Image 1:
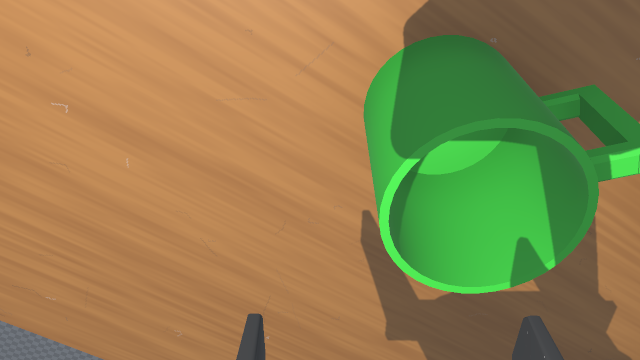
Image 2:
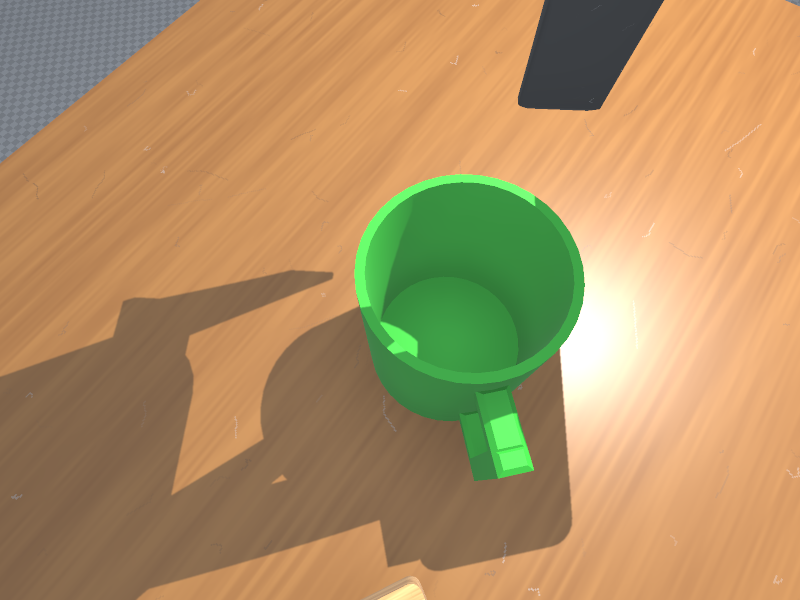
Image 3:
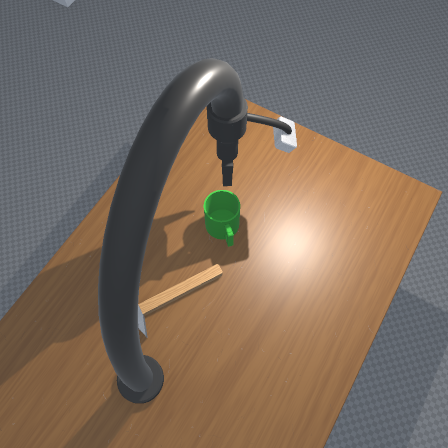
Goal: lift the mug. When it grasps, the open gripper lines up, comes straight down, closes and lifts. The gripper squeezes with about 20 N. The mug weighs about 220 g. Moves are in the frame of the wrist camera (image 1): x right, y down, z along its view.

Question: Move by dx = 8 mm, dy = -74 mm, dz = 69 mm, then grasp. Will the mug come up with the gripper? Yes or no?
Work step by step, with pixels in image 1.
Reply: Open fingertips: (305, 85) and (469, 86)
Their height above the table: 57 mm
Way in: a finger hits the mug at (493, 118).
Answer: No
